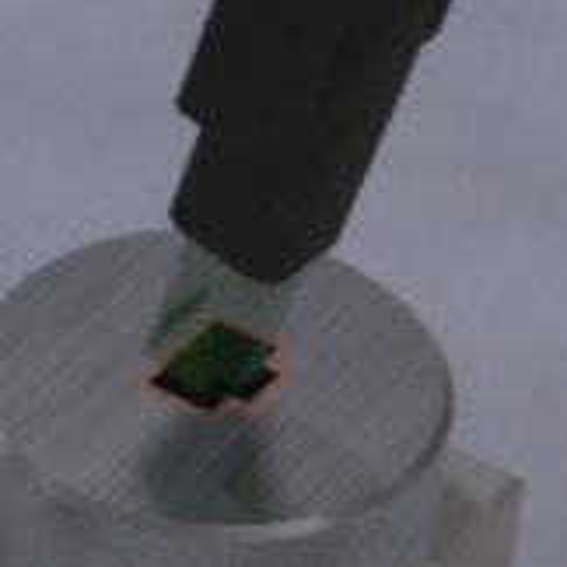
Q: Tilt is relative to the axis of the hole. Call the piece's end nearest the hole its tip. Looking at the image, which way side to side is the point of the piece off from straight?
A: Left

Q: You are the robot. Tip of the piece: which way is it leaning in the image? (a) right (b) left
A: b

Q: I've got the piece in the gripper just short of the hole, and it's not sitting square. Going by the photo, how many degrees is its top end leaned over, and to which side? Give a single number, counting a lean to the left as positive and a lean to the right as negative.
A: -14°

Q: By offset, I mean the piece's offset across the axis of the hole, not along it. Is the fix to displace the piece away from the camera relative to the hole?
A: Yes

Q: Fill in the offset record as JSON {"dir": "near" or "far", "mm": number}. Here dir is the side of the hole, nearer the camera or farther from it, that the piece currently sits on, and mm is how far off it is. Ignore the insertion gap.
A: {"dir": "near", "mm": 4.3}

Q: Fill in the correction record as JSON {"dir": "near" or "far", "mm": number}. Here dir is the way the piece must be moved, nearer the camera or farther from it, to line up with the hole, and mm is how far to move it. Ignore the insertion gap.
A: {"dir": "far", "mm": 4.3}

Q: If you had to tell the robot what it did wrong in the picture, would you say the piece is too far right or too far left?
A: I'd say it's too far left.

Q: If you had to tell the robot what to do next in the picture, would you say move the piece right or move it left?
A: I'd say move it right.

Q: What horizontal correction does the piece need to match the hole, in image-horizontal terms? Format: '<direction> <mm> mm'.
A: right 1.1 mm
